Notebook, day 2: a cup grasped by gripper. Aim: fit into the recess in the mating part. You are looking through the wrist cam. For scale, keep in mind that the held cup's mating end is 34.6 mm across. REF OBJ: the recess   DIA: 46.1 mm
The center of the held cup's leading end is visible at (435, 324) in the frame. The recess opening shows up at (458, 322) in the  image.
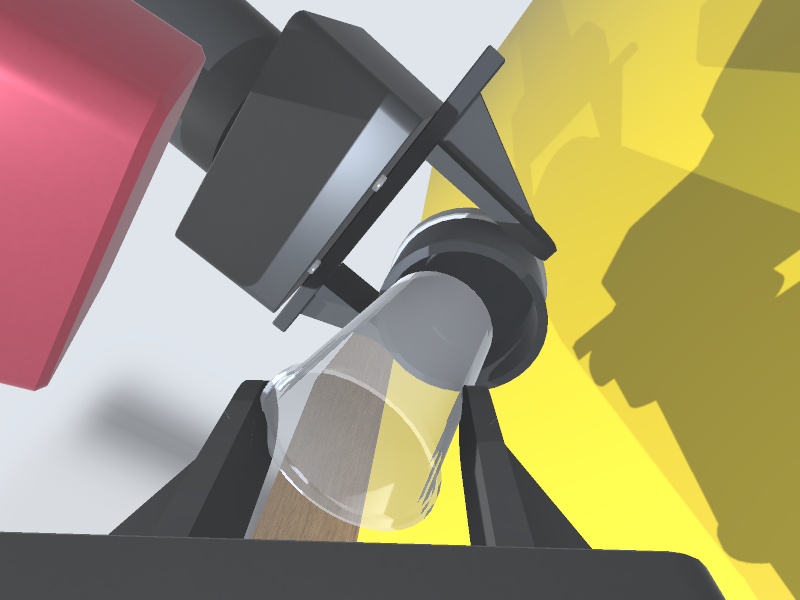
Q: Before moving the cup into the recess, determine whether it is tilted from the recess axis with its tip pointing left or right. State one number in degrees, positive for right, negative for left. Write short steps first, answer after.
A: Tip at (435, 324)
50 mm back along its center line: (354, 435)
If it were straight, that would be at (400, 445)
The difference has a component of 47.3 px left
At about 4.86 px/mm, that's 47.3 / 4.86 = 9.7 mm
Its back end leans asin(9.7 / 50) = 11° that way, so its tip points right
Answer: 11

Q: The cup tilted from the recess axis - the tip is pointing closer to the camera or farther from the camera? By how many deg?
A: 2° closer

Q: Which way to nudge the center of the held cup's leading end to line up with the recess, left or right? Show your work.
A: Tip at (435, 324), recess at (458, 322)
Gap along the axis ≈ 3.8 mm
Pushed straight in, it lands at (436, 318)
Its miss has a component of 22.0 px left
Scale that way ≈ 3.29 px/mm
Offset = 22.0 / 3.29 = 6.7 mm
Answer: Right

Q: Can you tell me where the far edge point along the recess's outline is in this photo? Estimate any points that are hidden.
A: (443, 381)

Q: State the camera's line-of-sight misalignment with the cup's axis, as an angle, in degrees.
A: 35

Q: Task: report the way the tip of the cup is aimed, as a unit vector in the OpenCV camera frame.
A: [0.40, -0.42, 0.82]

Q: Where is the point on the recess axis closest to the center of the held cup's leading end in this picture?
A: (457, 328)
